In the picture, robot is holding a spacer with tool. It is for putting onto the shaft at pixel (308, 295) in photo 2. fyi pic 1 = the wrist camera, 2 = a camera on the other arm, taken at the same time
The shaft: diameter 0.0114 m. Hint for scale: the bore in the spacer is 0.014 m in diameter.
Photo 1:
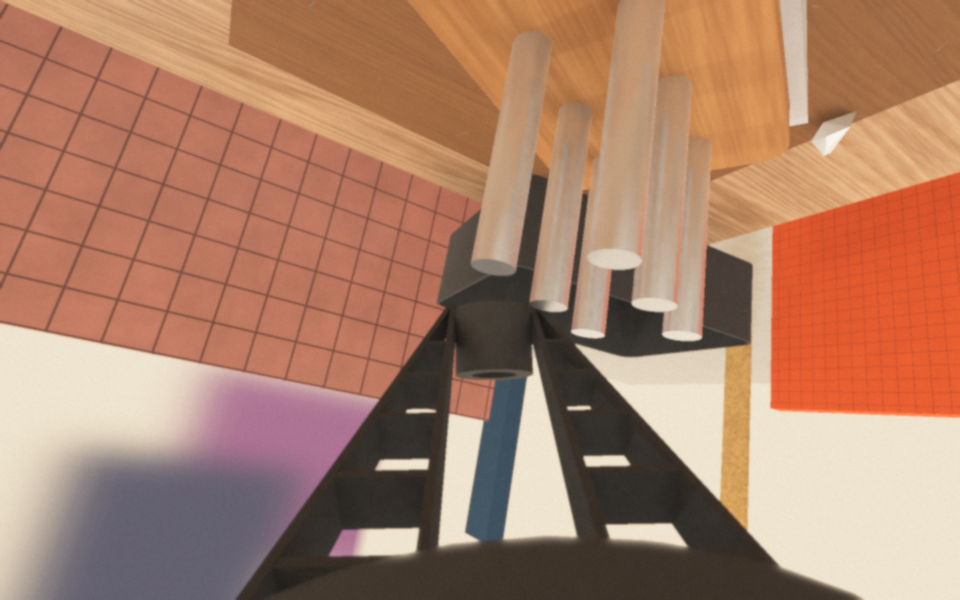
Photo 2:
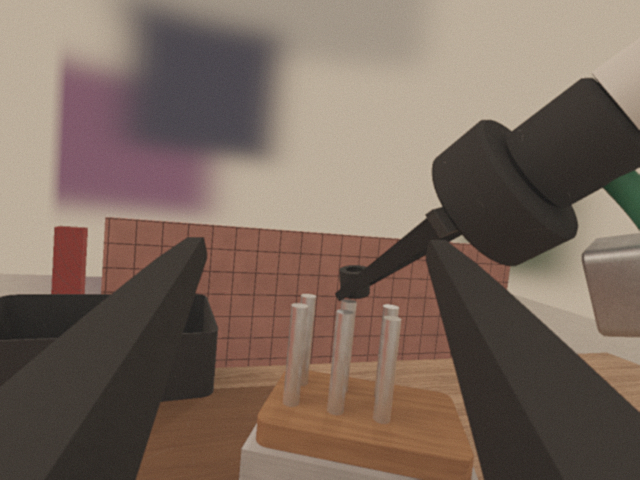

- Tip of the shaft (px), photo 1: (587, 333)
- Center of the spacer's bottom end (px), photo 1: (492, 310)
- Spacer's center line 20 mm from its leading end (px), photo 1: (494, 373)
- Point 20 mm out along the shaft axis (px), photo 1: (581, 390)
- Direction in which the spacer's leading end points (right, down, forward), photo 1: [-0.02, -0.96, 0.28]
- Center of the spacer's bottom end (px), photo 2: (354, 293)
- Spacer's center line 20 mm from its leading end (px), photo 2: (354, 269)
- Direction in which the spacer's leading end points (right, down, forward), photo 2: [0.03, 0.98, 0.21]
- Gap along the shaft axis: 2.4 mm
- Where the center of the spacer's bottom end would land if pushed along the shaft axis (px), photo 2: (354, 296)
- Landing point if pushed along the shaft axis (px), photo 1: (493, 303)

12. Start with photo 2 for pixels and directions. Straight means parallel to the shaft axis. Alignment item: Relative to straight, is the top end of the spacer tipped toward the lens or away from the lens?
The top end is tipped 9° toward the lens.

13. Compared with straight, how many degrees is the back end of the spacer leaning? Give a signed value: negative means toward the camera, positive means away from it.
-9°

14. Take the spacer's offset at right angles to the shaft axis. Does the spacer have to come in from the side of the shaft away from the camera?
Yes

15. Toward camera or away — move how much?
14.1 mm toward the camera.

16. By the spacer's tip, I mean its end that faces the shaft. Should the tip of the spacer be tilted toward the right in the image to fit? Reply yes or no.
no

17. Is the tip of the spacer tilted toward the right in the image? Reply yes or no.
yes

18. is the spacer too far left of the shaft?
no

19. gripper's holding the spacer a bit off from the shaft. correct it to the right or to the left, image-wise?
to the left
